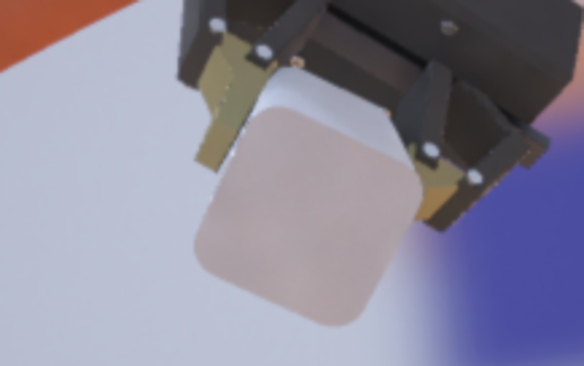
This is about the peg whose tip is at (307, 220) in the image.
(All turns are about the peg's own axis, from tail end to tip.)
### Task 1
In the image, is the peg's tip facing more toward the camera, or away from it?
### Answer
Toward
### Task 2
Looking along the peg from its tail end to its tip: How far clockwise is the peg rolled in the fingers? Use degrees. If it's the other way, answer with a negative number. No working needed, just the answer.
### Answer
+4.4
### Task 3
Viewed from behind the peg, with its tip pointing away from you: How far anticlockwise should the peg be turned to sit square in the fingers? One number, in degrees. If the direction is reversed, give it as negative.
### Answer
+4.4
